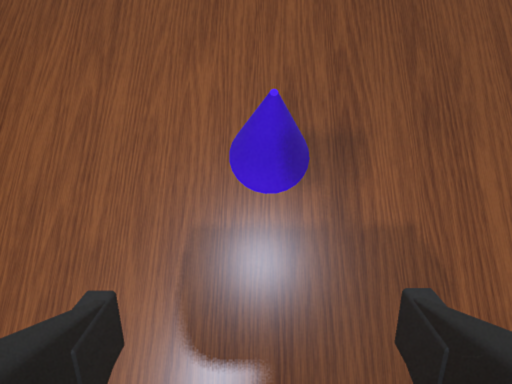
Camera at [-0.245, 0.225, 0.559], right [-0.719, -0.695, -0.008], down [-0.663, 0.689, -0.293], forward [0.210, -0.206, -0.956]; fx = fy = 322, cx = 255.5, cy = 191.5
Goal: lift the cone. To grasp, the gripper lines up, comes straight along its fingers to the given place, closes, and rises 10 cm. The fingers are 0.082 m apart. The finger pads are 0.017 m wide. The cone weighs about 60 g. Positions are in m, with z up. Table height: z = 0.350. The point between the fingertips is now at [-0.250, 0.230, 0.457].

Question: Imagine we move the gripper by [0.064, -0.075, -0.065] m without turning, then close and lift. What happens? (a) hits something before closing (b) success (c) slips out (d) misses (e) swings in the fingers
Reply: b
